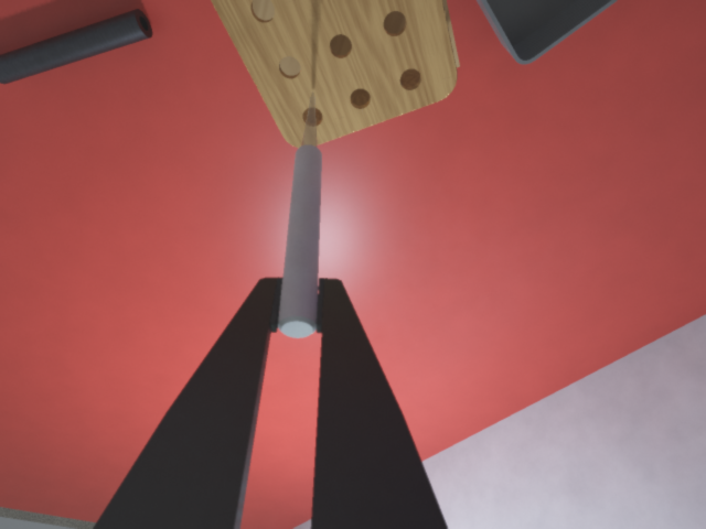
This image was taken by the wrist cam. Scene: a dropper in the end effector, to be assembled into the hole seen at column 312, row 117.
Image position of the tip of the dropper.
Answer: (313, 93)

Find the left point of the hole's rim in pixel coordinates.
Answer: (302, 115)

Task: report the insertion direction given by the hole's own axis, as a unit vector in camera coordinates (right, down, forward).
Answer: [-0.01, -0.68, 0.73]

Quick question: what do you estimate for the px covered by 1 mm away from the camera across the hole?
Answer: 2.0

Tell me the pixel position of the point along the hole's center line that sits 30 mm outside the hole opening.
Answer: (308, 147)

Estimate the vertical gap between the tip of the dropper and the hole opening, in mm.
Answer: 1.1 mm

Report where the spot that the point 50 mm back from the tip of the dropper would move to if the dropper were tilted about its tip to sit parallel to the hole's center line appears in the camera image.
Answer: (305, 145)

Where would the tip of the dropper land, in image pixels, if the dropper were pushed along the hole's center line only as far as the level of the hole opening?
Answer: (313, 92)

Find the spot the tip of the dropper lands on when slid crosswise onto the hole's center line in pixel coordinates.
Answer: (312, 118)

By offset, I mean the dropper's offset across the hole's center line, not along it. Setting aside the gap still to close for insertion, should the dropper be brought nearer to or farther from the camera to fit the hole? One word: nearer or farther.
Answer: farther

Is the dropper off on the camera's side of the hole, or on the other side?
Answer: the camera's side

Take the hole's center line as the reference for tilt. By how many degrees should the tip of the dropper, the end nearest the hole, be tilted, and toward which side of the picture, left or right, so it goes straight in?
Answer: 2° to the right

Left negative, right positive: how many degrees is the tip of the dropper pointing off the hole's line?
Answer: -2°

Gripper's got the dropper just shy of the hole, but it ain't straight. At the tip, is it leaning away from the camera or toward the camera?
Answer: Toward
